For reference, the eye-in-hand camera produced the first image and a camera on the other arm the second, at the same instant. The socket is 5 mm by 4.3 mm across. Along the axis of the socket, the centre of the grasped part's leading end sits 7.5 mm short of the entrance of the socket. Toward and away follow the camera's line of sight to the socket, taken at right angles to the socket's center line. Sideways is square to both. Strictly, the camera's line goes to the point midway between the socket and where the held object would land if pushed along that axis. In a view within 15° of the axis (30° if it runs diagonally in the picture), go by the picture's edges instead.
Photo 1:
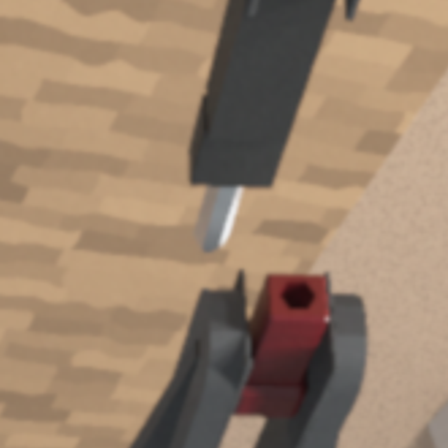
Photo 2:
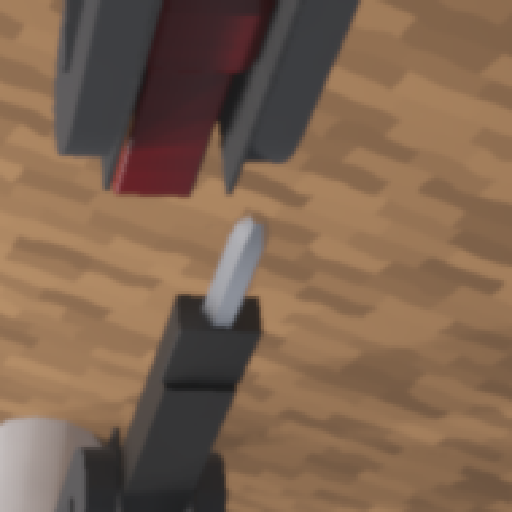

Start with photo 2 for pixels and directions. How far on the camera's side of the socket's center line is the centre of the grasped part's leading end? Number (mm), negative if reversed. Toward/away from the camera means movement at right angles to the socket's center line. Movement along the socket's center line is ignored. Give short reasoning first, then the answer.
Photo 2: leading end at [258, 217], socket at [150, 171]
Photo 1: leading end at [206, 246], socket at [297, 295]
Let g be the gap along the axis, d the offset away from photo 2's camera, and s the offset to the right in photo 2
s ≈ 11.9 mm
In photo 2 it looks 1.7 mm out along the axis: 0.72 g - 0.7 d + 0.03 s = 1.7
In photo 1 it looks 1.6 mm out along the axis: 0.59 g + 0.6 d - 0.53 s = 1.6
Solving: g = 7.5 mm, d = 5.8 mm
Answer: -5.8
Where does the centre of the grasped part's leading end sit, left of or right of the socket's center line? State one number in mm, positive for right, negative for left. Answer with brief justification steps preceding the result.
Leading end at [258, 217], socket at [150, 171]
Gap along the axis ≈ 7.5 mm
Pushed straight in, it lands at [279, 164]
Its miss has a component of 119.9 px right
Scale that way ≈ 10.08 px/mm
Offset = 119.9 / 10.08 = 11.9 mm
Answer: 11.9
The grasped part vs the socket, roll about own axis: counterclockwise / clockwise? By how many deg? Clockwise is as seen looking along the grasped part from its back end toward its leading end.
0°
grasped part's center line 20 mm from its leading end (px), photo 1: [238, 141]
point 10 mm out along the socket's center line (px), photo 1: [316, 249]
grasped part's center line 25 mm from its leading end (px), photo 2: [197, 368]
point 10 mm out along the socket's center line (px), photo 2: [128, 242]
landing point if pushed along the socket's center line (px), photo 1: [196, 281]
